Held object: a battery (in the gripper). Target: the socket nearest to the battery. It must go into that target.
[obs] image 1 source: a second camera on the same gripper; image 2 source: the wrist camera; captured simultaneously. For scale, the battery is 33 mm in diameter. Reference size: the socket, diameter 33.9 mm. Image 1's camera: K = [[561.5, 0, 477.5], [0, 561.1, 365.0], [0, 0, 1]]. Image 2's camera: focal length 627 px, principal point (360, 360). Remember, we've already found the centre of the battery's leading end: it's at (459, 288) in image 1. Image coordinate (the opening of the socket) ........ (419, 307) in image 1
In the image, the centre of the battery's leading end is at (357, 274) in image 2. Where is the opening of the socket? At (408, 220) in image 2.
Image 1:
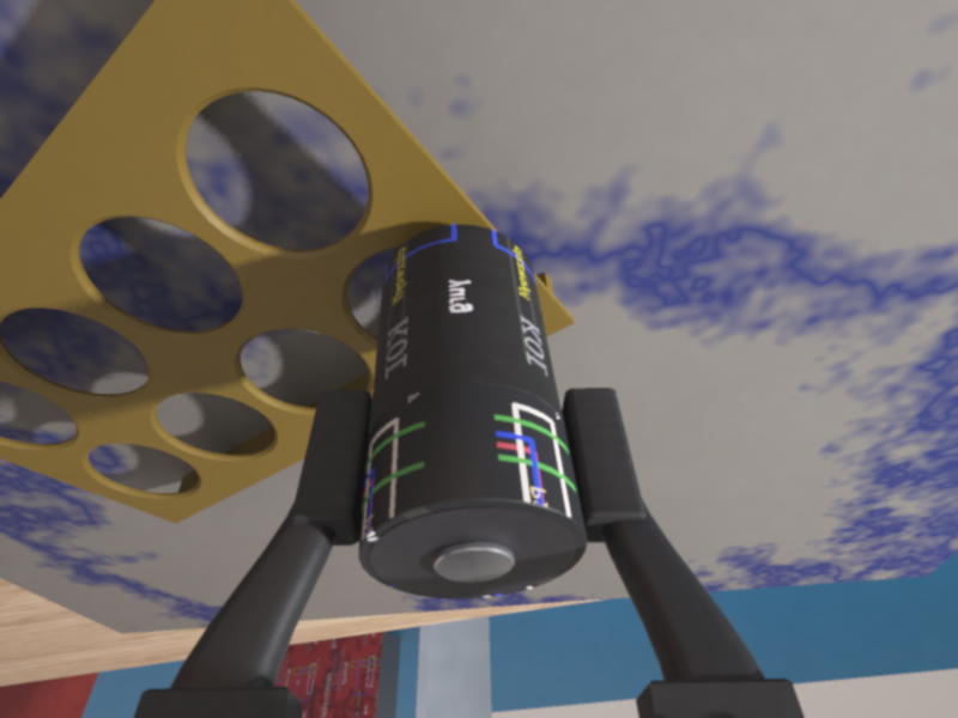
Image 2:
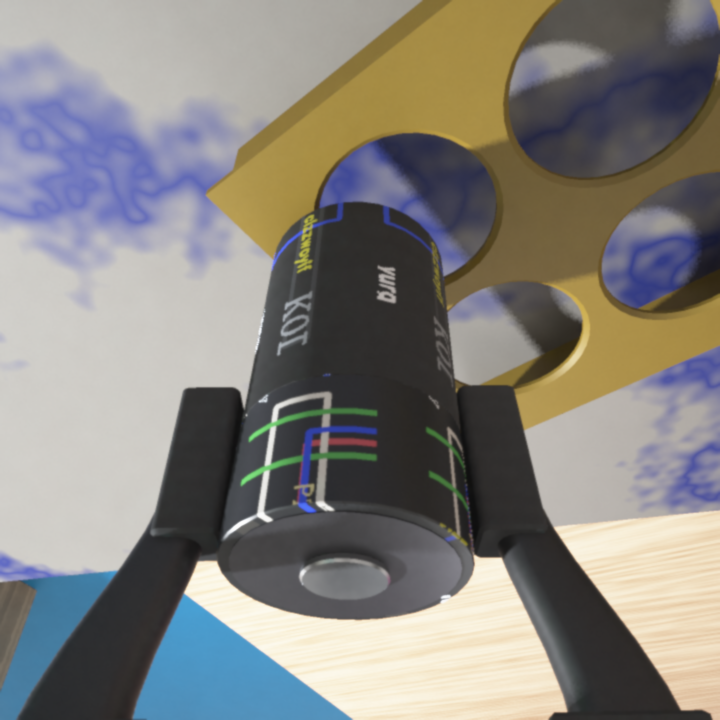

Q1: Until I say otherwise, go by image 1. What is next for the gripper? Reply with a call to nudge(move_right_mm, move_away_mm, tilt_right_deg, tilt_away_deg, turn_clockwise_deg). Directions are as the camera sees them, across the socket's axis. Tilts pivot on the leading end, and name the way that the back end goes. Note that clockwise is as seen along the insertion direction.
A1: nudge(-8.8, 10.1, -2, 2, 0)
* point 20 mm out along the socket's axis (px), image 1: (414, 371)
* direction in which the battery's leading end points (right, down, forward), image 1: [-0.06, -0.73, 0.68]
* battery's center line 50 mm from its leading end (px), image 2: (348, 497)
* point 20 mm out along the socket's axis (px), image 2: (416, 285)
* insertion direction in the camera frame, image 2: [-0.02, -0.70, 0.71]
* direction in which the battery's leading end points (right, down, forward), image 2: [0.02, -0.72, 0.69]
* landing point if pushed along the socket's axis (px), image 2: (357, 261)
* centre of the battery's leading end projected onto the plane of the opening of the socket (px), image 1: (459, 276)
